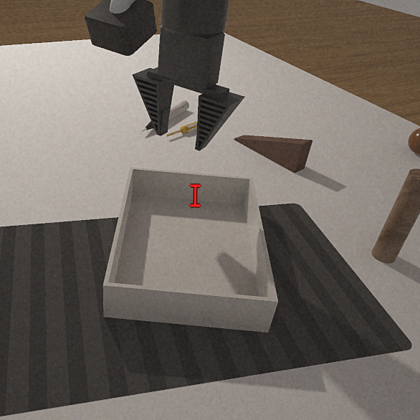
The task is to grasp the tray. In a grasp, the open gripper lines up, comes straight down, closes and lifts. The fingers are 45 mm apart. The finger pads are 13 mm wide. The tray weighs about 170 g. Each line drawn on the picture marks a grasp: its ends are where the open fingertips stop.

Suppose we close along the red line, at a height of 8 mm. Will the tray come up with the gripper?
Yes.
